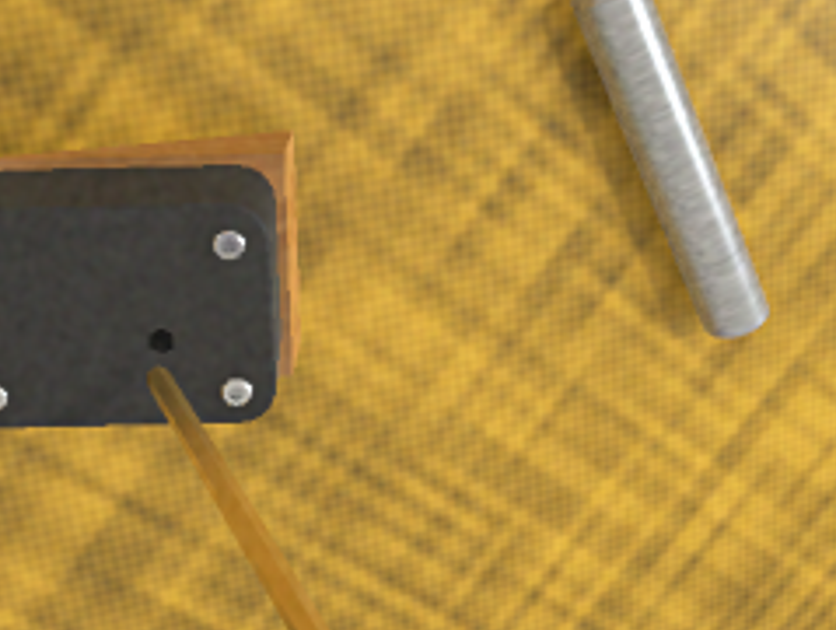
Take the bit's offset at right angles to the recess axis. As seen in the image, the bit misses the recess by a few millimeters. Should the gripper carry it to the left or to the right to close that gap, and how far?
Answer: To the left, 1 mm
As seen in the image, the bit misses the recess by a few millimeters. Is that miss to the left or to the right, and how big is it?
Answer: To the right, 1 mm
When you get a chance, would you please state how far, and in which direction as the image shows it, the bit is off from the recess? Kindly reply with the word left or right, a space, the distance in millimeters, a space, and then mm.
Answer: right 1 mm
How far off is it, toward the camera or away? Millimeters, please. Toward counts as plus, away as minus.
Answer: -2 mm
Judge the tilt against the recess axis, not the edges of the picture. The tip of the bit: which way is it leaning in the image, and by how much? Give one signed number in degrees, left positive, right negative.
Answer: 20°
